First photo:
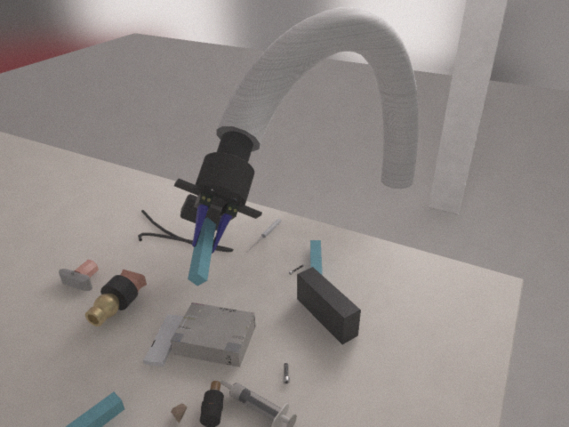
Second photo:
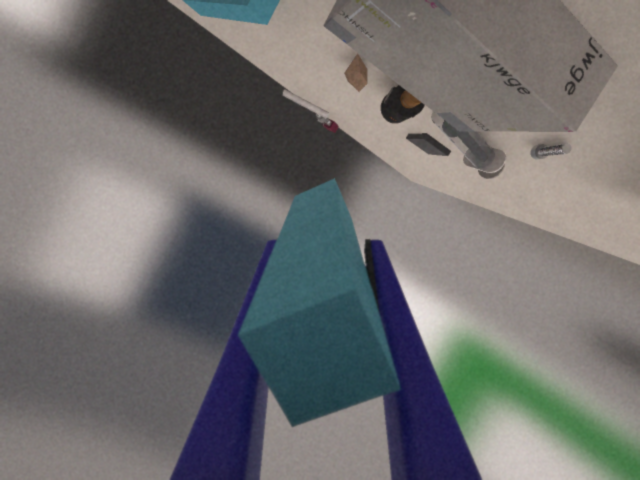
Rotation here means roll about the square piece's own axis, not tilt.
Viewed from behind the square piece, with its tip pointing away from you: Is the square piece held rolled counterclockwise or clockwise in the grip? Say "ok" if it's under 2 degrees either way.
counterclockwise
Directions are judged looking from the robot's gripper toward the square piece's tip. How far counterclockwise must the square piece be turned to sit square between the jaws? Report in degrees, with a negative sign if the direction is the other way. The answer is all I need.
-24
